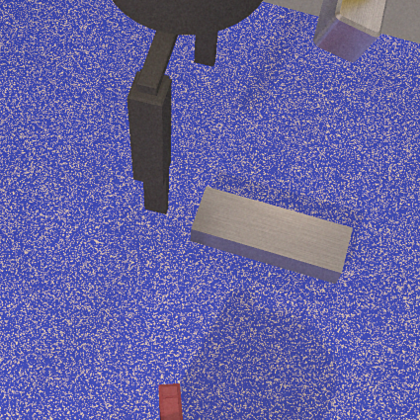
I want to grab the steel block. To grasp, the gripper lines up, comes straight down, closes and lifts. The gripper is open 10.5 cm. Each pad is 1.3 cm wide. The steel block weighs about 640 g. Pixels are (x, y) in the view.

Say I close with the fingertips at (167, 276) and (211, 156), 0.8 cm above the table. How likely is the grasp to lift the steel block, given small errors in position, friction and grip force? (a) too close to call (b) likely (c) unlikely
a
